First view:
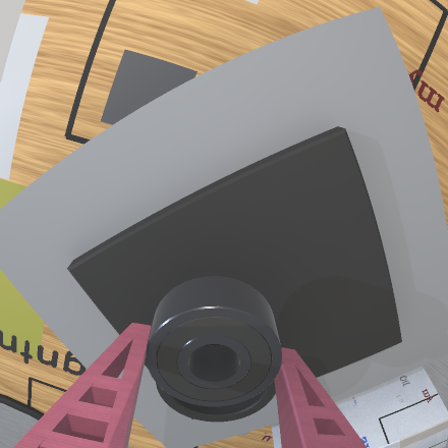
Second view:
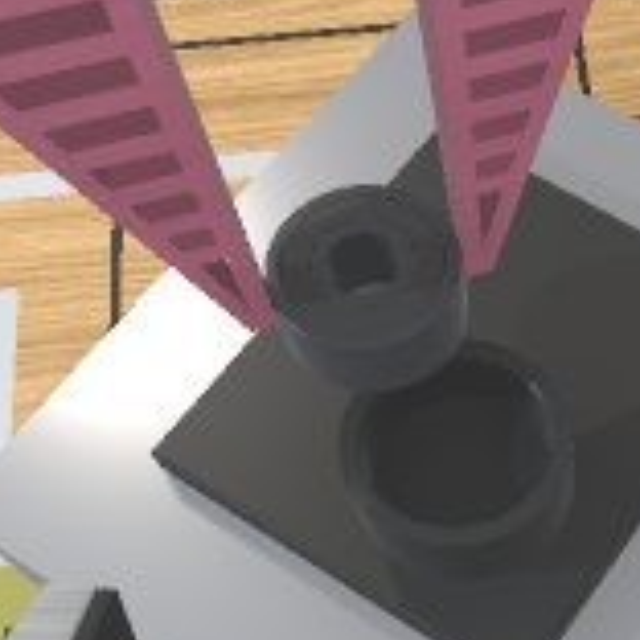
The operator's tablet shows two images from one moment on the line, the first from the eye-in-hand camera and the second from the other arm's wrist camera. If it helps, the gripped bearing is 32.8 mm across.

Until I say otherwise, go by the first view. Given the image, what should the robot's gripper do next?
Move the gripped bearing 1.0 mm to the right and 26.8 mm further from the camera. Then slide it straight in.
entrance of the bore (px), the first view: (217, 384)
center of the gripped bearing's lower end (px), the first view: (213, 329)
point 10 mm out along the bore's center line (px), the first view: (217, 408)
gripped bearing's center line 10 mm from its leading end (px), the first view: (214, 354)
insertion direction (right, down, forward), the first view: [0.04, -0.56, 0.83]
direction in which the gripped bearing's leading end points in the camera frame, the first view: [0.04, -0.56, 0.83]
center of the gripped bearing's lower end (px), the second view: (376, 312)
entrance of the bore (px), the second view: (456, 438)
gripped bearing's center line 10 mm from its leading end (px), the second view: (366, 276)
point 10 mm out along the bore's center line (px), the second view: (450, 408)
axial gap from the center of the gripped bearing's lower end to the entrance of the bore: 4.9 mm
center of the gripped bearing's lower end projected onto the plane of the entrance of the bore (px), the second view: (380, 328)
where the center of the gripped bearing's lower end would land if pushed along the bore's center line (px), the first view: (213, 318)
